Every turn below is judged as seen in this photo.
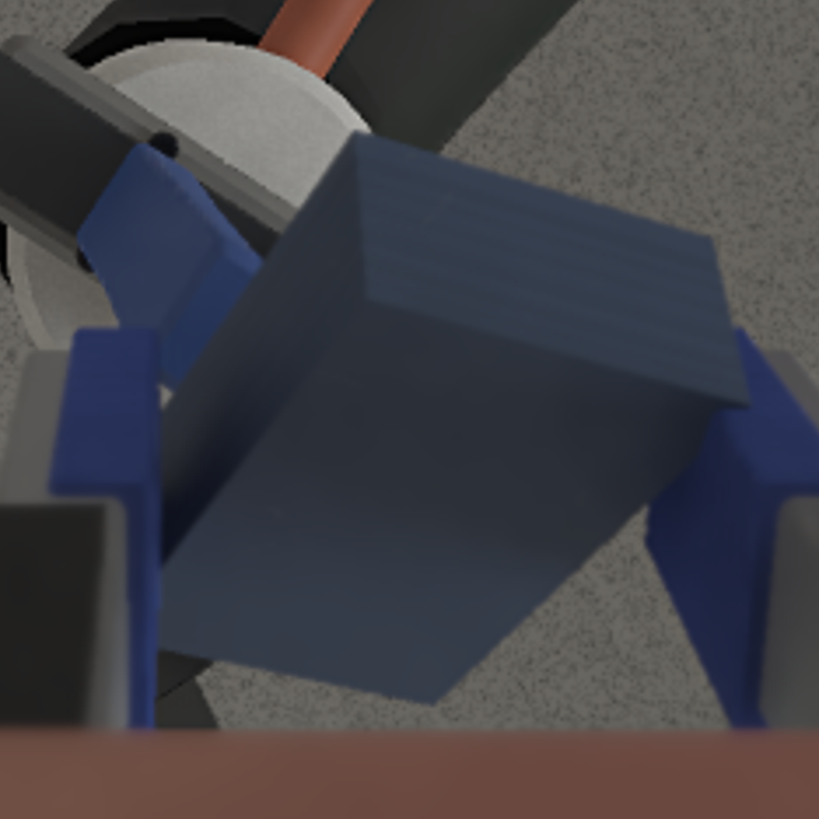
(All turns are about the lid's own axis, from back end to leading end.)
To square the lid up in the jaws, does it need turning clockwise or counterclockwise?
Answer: counterclockwise
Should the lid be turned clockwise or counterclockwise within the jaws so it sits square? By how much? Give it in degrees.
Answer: counterclockwise, 23 degrees
